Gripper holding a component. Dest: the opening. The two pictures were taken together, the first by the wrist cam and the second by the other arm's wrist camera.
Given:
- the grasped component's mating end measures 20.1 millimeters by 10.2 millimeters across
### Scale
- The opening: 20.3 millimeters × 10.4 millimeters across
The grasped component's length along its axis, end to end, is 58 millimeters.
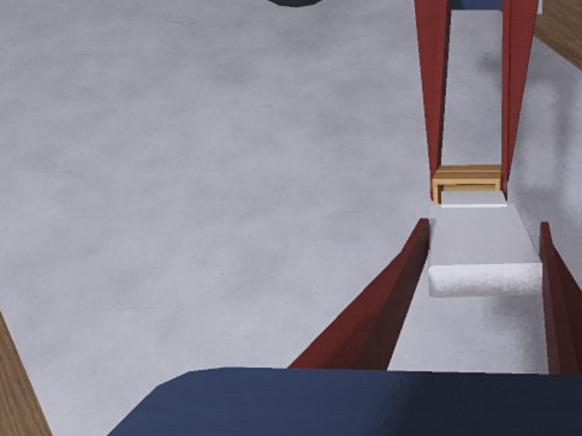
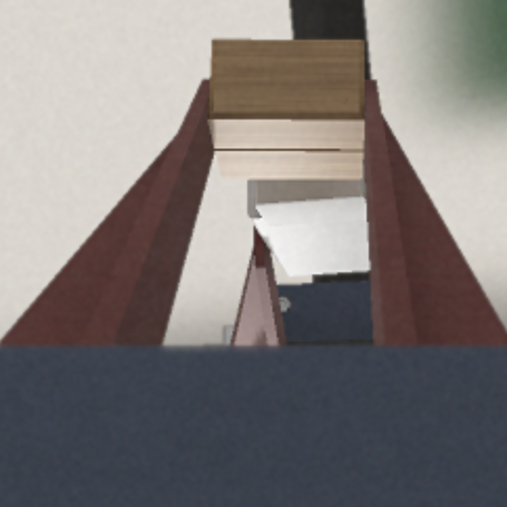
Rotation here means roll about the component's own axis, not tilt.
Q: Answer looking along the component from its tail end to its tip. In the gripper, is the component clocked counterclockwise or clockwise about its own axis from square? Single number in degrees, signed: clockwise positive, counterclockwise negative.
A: 0
